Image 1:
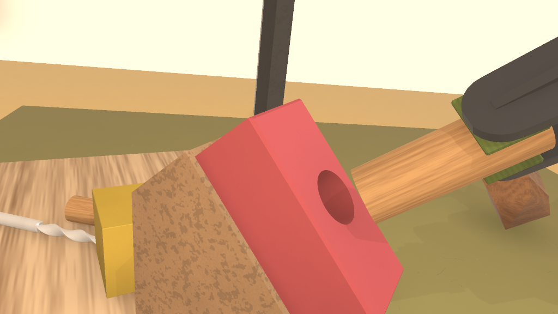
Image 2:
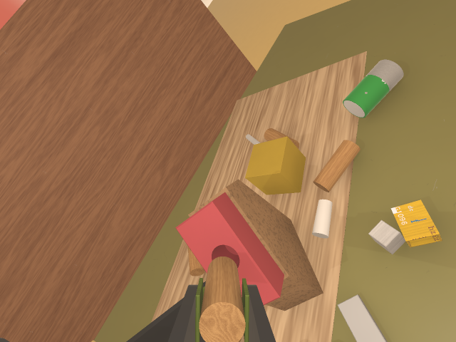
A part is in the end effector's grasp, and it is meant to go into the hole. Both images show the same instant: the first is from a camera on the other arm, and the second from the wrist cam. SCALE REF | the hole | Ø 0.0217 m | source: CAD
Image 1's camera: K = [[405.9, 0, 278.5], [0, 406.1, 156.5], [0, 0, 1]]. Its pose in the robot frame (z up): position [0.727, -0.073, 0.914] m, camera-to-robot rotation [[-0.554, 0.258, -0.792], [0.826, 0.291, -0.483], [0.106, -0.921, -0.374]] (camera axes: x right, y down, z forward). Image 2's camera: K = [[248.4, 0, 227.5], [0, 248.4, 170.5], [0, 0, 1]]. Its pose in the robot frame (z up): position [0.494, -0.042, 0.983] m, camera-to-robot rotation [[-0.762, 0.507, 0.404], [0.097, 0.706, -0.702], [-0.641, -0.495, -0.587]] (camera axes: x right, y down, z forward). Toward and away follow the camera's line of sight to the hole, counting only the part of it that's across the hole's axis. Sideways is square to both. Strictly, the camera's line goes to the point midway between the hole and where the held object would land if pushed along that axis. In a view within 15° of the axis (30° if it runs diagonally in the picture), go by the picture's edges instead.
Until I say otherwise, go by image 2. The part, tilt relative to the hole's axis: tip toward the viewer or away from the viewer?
Away
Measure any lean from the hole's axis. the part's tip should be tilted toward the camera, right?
yes
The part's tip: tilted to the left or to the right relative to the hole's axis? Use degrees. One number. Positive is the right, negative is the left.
-12
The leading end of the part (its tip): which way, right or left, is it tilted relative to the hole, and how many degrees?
Left, 12°
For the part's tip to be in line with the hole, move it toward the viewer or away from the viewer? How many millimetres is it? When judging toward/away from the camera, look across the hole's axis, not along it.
Toward, 2.5 mm
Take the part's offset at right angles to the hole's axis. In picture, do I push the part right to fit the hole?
No
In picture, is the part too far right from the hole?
Yes
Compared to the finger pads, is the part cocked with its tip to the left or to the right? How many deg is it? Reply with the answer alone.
0 deg
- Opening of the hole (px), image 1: (336, 196)
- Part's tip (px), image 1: (363, 196)
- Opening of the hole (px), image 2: (225, 259)
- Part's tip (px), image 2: (222, 271)
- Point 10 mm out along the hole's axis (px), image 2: (220, 265)
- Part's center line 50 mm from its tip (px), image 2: (222, 313)
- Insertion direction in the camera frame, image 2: [0.31, -0.14, 0.94]
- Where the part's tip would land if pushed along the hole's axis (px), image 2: (227, 264)
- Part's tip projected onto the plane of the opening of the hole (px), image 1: (341, 206)
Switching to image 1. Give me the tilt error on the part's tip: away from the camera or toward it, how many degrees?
Toward the camera, 21°
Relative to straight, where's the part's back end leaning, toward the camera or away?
It's leaning away from the camera.
